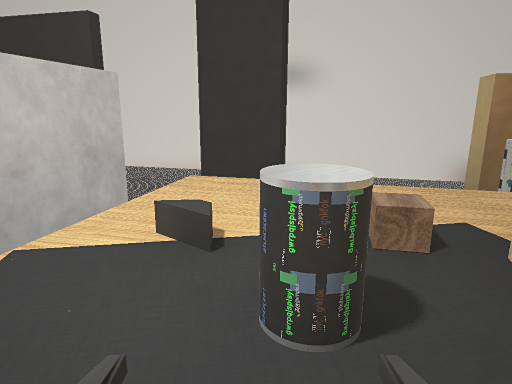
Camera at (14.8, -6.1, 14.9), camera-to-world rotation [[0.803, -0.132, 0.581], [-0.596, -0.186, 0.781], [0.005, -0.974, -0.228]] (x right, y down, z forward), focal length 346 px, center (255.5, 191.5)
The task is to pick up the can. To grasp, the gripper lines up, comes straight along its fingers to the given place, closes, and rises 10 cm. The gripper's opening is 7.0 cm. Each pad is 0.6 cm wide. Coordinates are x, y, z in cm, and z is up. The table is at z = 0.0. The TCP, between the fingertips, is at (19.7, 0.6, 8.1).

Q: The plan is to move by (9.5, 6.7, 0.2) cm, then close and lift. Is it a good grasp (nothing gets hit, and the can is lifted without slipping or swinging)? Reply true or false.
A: false

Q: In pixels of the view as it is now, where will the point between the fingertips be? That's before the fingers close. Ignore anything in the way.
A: (316, 227)
